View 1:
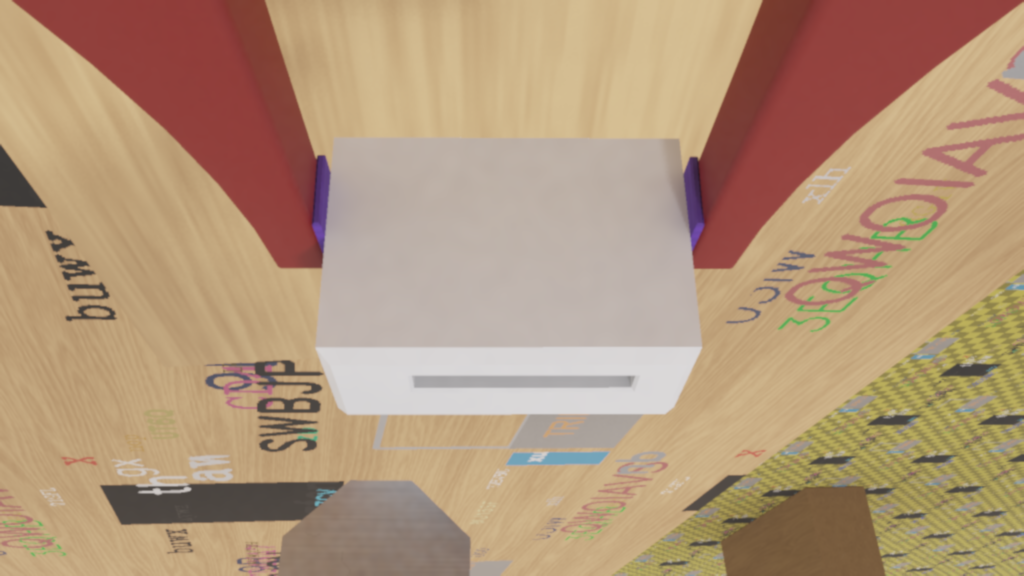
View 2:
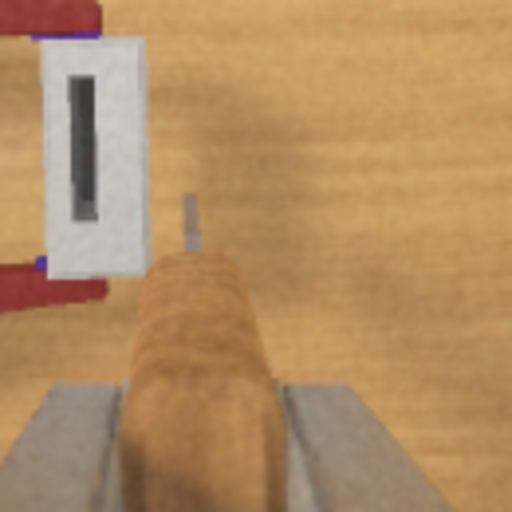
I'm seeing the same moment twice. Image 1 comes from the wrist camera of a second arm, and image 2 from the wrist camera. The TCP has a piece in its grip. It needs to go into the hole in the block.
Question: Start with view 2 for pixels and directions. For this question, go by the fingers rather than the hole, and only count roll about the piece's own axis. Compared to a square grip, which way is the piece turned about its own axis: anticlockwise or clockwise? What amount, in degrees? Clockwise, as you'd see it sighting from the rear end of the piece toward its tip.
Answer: 2° anticlockwise

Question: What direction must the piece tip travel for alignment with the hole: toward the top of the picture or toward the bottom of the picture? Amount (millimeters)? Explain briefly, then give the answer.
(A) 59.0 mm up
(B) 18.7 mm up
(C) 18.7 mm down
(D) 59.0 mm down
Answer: Tip at (191, 254), hole at (83, 149)
Gap along the axis ≈ 6.6 mm
Pushed straight in, it lands at (189, 247)
Its miss has a component of 98.6 px toward the bottom of the picture
Scale that way ≈ 5.28 px/mm
Offset = 98.6 / 5.28 = 18.7 mm
Final answer: B

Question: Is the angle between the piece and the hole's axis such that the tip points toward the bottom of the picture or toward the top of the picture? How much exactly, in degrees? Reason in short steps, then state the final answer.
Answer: Tip at (191, 254)
50 mm back along its center line: (195, 328)
If it were straight, that would be at (205, 322)
The difference has a component of 6.2 px toward the bottom of the picture
At about 7.29 px/mm, that's 6.2 / 7.29 = 0.9 mm
Its rear end leans asin(0.9 / 50) = 1° that way, so its tip points toward the top of the picture
Final answer: 1° up

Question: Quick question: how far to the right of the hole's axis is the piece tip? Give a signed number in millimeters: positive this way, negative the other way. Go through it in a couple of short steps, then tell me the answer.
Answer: Tip at (191, 254), hole at (83, 149)
Gap along the axis ≈ 6.6 mm
Pushed straight in, it lands at (189, 247)
Its miss has a component of 106.3 px to the right
Scale that way ≈ 5.27 px/mm
Offset = 106.3 / 5.27 = 20.2 mm
Final answer: +20.2

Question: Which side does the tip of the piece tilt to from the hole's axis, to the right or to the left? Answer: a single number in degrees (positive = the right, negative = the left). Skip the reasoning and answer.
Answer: +2

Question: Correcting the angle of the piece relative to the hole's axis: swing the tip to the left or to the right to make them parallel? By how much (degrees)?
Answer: 2° left

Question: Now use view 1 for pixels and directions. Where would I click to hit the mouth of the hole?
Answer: (523, 384)

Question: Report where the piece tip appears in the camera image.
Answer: (381, 481)

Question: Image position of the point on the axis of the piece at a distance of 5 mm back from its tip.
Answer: (379, 517)

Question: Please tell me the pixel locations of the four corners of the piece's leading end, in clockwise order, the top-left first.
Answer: (350, 480), (412, 480), (412, 483), (351, 482)

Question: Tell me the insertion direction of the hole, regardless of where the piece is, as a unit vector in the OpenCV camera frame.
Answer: [-0.01, -0.89, 0.46]

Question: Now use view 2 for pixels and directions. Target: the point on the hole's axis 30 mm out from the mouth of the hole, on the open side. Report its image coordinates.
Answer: (72, 166)

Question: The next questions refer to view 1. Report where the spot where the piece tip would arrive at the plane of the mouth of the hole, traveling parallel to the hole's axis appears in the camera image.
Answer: (383, 436)
